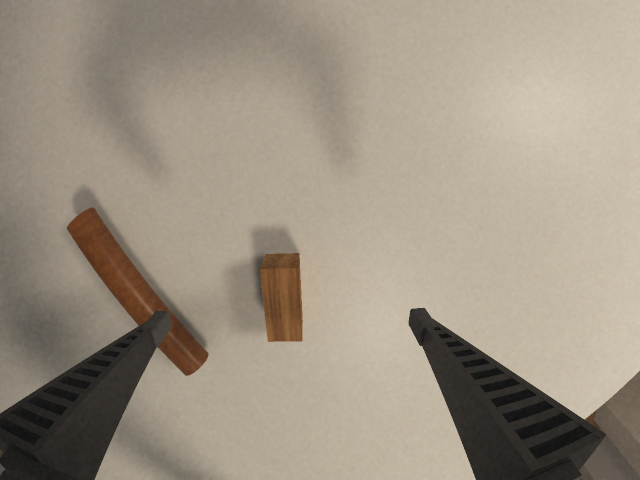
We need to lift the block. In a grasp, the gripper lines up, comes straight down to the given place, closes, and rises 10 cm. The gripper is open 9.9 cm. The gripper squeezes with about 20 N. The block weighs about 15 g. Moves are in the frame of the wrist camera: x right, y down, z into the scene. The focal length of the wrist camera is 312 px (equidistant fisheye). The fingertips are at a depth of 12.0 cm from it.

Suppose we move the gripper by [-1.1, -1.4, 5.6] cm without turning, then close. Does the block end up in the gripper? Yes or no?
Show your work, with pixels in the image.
Open fingertips: [195, 272] and [364, 269]
Their height above the table: 1.8 cm
Way in: clear.
The fingers overlap it by 0.6 cm from their tips.
Width at the pads: 2.0 cm
Once gripped, the pads press on it head-on.
Weight: about 15 g
Center of mass: [283, 297], 2.0 cm horizontally from the middle of where it's gripped
The pads can hold that.
Answer: Yes

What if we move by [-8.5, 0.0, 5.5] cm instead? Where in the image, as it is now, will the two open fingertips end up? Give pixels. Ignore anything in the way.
[100, 289] and [235, 293]

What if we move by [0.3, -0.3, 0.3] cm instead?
[178, 310] and [412, 307]

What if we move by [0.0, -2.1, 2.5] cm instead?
[191, 265] and [395, 262]

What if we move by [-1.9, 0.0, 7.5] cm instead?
[195, 290] and [347, 289]

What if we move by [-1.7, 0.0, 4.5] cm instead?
[180, 298] and [356, 297]

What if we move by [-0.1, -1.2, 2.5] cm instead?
[190, 283] and [394, 280]

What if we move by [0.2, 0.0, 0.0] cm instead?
[175, 319] and [413, 316]
